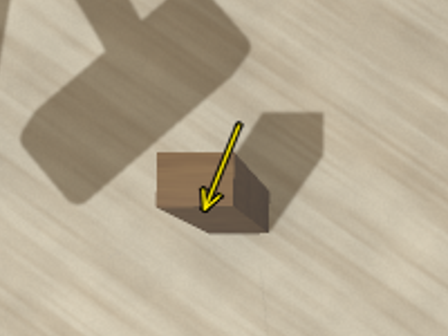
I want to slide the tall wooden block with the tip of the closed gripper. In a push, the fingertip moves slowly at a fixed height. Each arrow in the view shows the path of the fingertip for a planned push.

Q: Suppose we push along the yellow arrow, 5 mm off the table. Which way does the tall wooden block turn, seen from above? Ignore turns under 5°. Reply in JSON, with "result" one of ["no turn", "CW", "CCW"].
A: {"result": "CCW"}
